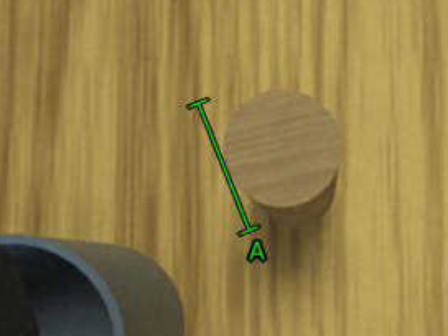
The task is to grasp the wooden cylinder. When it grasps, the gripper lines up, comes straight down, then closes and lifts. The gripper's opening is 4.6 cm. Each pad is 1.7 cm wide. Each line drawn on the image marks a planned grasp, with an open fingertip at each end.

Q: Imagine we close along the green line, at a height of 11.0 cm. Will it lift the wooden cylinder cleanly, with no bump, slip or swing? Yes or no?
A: No
